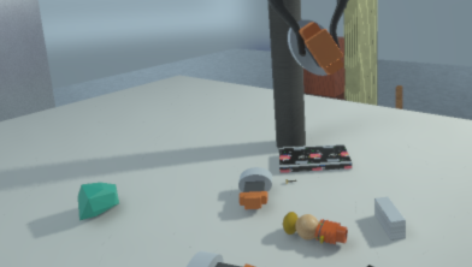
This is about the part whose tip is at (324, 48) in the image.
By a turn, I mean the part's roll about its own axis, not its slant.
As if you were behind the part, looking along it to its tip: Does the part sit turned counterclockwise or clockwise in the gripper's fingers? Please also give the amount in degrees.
30 degrees clockwise
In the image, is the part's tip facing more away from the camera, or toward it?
Toward
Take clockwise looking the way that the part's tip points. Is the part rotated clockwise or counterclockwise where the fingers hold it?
Clockwise
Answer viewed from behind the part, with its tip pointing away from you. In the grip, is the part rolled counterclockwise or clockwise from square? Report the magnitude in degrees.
30 degrees clockwise
